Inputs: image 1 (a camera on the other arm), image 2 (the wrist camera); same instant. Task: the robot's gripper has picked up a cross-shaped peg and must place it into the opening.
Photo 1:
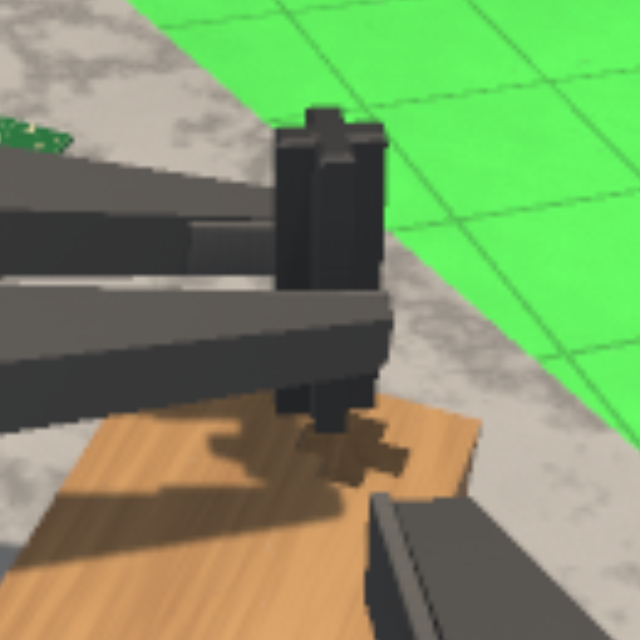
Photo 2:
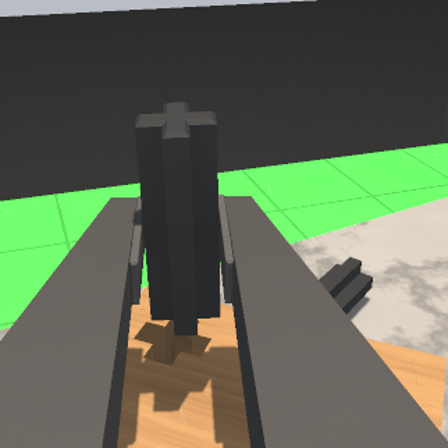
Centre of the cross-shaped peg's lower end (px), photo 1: (324, 406)
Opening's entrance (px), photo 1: (353, 449)
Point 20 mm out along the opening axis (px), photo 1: (367, 352)
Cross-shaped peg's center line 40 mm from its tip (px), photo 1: (329, 186)
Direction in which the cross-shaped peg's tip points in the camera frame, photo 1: [0.04, 0.79, 0.61]
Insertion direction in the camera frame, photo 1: [-0.04, 0.77, 0.63]
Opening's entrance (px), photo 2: (172, 338)
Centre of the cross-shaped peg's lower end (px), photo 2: (185, 314)
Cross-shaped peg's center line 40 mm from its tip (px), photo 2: (177, 159)
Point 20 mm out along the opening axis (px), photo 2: (171, 268)
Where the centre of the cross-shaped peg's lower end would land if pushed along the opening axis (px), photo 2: (186, 355)
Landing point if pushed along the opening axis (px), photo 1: (316, 462)
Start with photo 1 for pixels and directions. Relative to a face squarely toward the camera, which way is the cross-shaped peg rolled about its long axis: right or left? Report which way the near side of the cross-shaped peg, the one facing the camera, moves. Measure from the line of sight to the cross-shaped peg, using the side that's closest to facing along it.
Right
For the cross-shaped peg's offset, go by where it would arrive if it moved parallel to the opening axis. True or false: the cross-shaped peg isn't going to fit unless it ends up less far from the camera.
False
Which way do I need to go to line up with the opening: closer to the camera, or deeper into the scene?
Deeper into the scene.
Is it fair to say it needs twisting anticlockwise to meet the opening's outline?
No
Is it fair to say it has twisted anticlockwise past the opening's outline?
Yes
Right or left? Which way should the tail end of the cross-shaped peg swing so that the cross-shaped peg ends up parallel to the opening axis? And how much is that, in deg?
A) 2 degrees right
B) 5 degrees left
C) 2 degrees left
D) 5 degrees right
D
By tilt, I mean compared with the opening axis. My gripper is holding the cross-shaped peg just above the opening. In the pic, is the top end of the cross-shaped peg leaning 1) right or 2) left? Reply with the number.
2
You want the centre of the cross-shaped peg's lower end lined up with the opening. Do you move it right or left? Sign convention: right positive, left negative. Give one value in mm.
5
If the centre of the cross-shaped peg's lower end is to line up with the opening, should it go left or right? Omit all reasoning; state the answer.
Right
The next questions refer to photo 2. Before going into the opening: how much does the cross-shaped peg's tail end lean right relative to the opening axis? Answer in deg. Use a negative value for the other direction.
-2
